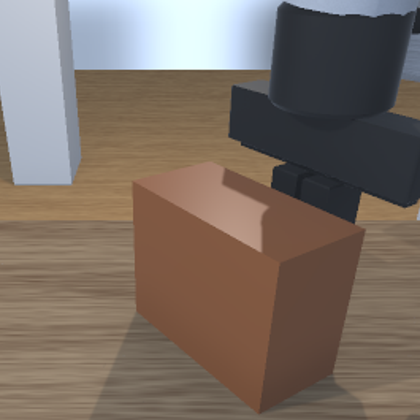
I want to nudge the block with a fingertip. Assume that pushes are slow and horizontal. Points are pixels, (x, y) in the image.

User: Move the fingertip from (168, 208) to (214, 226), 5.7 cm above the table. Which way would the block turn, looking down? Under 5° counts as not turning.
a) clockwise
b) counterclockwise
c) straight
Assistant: a
